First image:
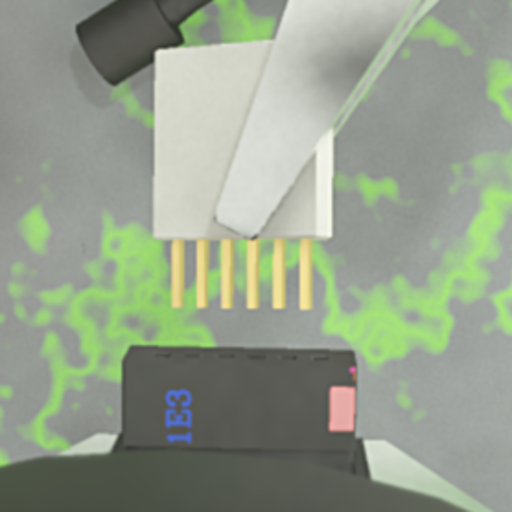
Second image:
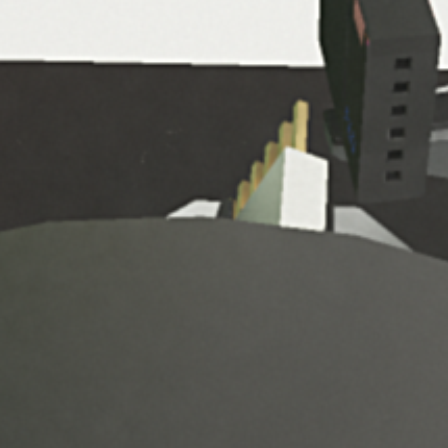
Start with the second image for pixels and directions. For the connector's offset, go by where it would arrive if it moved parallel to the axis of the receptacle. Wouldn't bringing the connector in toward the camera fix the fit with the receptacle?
No

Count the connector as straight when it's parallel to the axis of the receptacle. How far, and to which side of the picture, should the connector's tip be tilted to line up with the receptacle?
11° to the left

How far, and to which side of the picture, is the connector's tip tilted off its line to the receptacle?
11° to the right

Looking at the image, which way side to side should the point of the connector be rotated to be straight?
Left

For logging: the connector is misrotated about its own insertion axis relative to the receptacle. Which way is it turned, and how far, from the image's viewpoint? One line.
clockwise 25 degrees

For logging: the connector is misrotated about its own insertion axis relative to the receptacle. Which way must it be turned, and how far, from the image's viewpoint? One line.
counterclockwise 25 degrees

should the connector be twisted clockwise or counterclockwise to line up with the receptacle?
counterclockwise

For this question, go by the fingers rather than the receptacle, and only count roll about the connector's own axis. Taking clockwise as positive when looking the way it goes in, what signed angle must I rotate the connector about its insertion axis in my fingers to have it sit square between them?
-25°

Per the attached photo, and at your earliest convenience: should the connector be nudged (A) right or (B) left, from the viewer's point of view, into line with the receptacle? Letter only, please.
A

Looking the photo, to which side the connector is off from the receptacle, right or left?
Left
